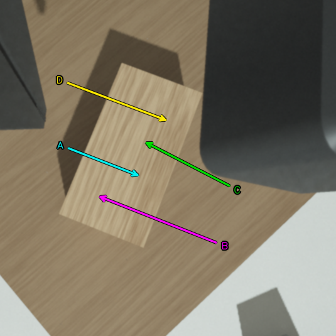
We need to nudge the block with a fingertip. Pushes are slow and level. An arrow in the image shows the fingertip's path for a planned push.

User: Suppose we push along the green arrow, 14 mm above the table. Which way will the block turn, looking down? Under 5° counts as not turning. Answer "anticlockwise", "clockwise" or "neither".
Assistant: anticlockwise
